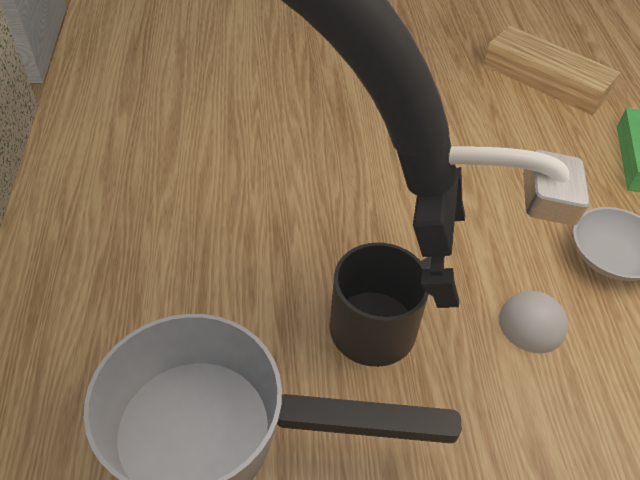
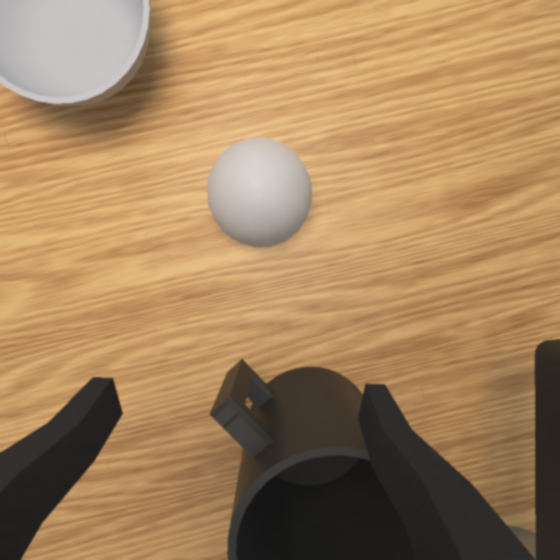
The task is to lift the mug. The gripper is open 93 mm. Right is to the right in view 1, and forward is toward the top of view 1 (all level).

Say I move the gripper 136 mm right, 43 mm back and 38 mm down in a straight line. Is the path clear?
Yes.
